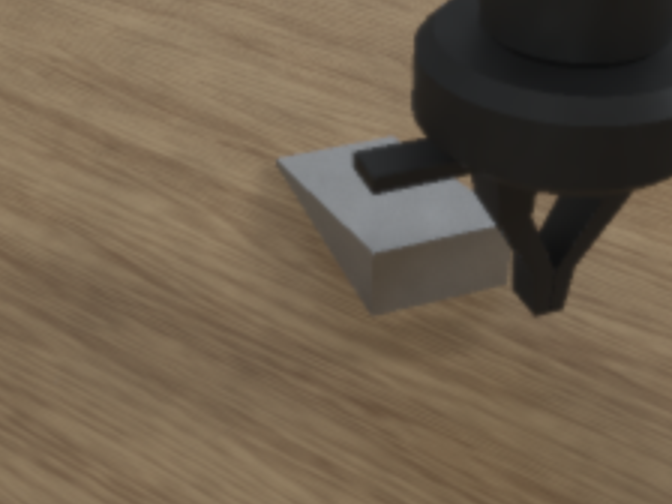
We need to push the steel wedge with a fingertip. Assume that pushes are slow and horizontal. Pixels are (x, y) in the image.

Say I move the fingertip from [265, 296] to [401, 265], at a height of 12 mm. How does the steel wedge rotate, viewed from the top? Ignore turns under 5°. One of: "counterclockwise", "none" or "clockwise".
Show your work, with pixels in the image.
In the image, it goes mostly right.
The center of mass is at [398, 219]. Projected to the push's height, it's at [398, 211].
The push's line passes below the center of mass.
Pushing right, below the center of mass, turns it counterclockwise.
Answer: counterclockwise
